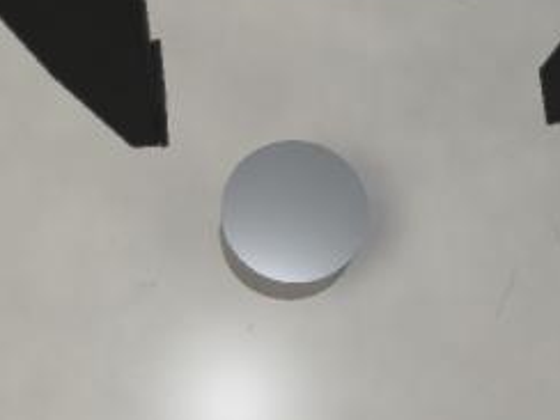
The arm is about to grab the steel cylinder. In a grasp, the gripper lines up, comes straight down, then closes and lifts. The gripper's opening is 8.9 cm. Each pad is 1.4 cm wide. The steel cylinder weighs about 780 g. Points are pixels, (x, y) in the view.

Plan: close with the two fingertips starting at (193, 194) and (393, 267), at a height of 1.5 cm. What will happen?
It's held firmly, and lifts cleanly.
